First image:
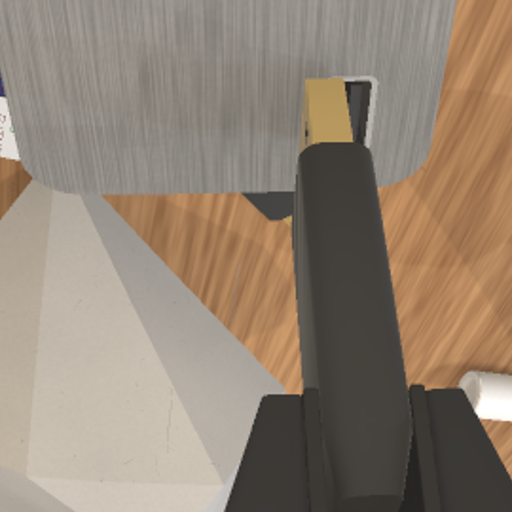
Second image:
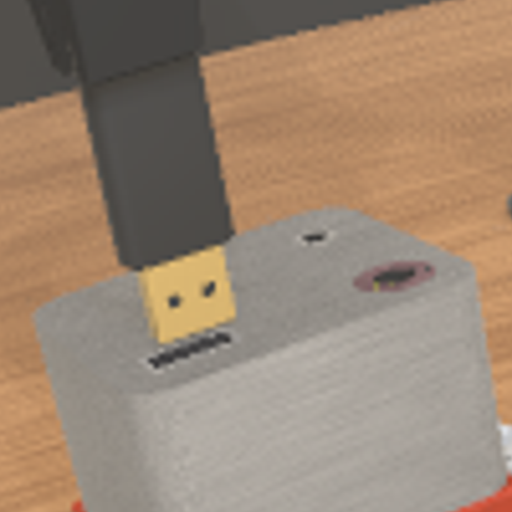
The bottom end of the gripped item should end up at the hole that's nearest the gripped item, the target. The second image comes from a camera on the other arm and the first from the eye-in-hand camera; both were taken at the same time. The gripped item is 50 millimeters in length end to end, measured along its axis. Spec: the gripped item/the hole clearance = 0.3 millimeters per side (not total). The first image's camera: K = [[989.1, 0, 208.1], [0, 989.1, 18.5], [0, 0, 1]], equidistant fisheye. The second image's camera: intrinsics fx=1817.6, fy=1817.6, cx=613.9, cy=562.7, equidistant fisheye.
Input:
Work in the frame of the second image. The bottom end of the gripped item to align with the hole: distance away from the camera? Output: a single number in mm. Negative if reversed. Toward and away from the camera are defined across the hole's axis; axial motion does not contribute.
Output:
-4.1

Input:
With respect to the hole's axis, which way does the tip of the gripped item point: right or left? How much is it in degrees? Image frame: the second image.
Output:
0°

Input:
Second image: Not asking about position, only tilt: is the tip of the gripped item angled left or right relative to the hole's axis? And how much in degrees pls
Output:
0°

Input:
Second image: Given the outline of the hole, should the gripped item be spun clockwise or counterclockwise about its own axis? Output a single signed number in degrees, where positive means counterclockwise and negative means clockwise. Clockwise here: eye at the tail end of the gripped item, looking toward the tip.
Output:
1

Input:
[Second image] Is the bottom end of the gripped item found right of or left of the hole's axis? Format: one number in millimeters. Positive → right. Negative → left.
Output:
1.3

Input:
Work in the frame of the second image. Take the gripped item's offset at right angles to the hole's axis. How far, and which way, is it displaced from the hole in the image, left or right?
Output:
1.3 mm right

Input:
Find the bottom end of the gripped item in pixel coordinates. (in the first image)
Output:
[320, 113]

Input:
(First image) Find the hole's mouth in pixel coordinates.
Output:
[347, 118]

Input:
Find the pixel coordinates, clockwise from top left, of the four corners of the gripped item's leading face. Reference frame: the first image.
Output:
[304, 76], [344, 76], [334, 148], [298, 148]

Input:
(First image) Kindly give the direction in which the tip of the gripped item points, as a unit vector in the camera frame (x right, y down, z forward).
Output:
[0.00, -0.63, 0.77]

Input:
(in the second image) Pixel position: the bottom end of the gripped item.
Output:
[194, 327]

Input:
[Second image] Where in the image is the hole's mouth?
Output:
[190, 349]

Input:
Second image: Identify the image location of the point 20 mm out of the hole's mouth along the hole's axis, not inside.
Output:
[160, 218]

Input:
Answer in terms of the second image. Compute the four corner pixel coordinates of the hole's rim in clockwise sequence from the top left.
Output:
[144, 359], [223, 330], [236, 339], [156, 369]

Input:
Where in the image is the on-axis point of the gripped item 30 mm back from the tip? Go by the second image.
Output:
[151, 130]

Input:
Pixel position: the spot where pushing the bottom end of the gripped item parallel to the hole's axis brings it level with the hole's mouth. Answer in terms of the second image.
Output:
[196, 337]

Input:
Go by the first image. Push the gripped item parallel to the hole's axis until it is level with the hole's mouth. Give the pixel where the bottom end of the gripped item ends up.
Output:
[319, 105]
